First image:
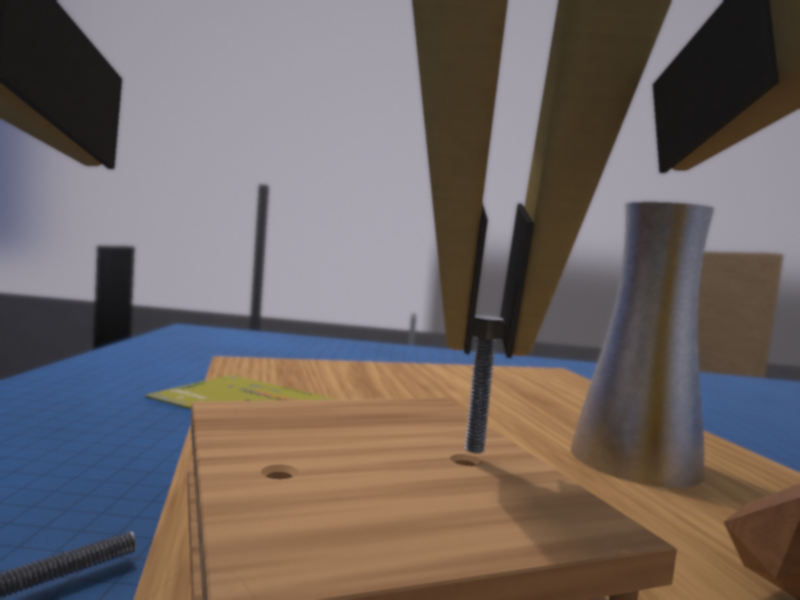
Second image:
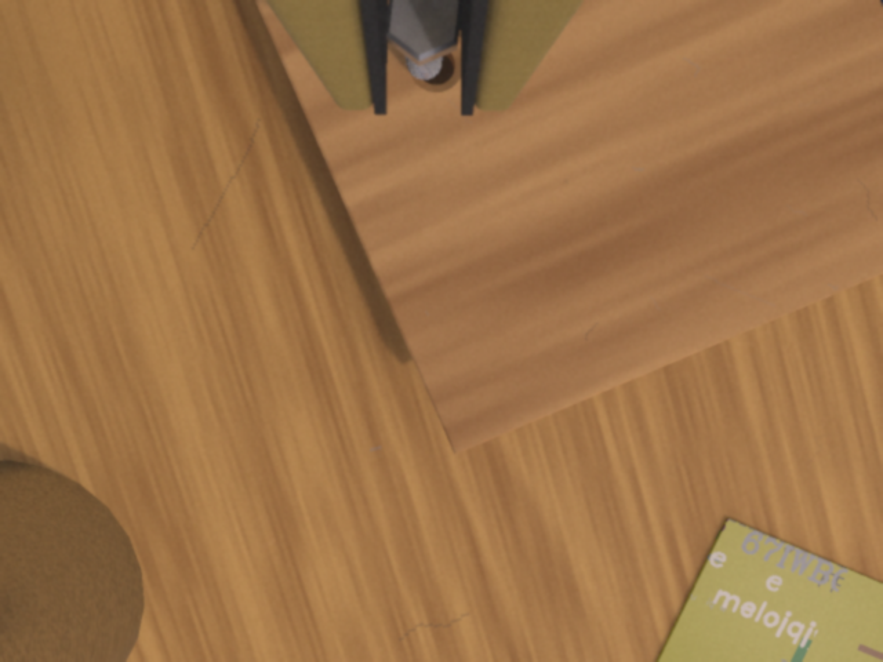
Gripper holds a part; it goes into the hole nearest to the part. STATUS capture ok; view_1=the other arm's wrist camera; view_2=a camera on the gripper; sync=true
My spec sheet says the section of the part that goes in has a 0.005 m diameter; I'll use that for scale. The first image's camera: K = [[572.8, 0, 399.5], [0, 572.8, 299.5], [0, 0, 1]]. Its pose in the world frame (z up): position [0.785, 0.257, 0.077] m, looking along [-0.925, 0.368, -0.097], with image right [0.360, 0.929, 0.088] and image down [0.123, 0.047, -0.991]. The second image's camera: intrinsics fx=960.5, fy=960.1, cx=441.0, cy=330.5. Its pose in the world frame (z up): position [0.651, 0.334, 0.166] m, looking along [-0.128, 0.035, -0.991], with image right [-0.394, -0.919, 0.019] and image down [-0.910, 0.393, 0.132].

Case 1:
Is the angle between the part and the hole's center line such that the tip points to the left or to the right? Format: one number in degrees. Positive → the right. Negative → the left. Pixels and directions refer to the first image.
0
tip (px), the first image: [474, 450]
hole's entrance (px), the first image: [466, 459]
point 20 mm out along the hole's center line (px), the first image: [474, 378]
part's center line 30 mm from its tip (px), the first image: [487, 327]
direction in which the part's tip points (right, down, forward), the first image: [-0.09, 0.99, 0.10]
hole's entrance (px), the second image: [436, 64]
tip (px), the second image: [423, 61]
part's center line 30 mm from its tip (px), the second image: [423, 21]
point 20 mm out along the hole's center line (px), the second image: [438, 40]
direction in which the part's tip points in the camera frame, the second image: [-0.02, -0.13, 0.99]
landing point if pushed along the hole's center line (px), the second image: [423, 64]
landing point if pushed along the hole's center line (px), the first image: [473, 460]
